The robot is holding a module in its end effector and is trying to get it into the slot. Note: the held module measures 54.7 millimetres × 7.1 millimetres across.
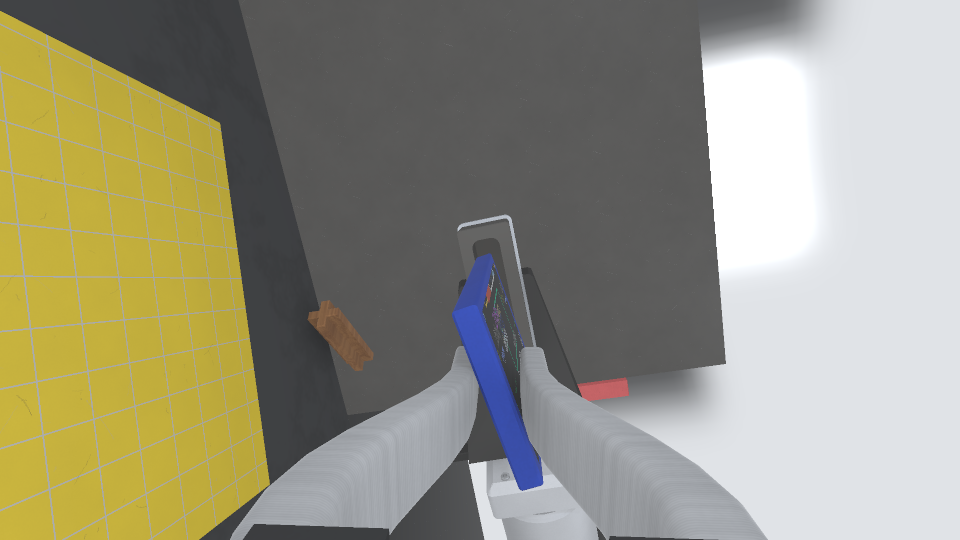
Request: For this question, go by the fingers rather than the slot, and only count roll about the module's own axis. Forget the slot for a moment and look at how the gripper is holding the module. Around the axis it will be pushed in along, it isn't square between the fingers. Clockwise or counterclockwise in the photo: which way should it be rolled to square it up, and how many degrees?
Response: clockwise, 20.1 degrees
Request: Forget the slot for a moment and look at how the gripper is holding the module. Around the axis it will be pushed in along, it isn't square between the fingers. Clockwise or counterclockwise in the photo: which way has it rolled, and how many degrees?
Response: counterclockwise, 20.1 degrees
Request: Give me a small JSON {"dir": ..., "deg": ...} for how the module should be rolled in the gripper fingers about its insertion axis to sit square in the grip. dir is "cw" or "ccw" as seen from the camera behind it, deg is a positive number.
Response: {"dir": "cw", "deg": 20.1}
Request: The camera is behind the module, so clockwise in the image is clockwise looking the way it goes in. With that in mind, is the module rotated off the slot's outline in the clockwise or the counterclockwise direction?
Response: It's rotated off in the counterclockwise direction.
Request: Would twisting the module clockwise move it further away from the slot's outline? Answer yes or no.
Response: No
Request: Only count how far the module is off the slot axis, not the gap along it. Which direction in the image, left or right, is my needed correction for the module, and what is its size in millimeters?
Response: Left, 3.3 mm
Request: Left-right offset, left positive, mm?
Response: -3.3 mm
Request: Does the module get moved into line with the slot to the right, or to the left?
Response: left
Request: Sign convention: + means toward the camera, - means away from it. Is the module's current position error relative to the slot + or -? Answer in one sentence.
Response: The error is -.
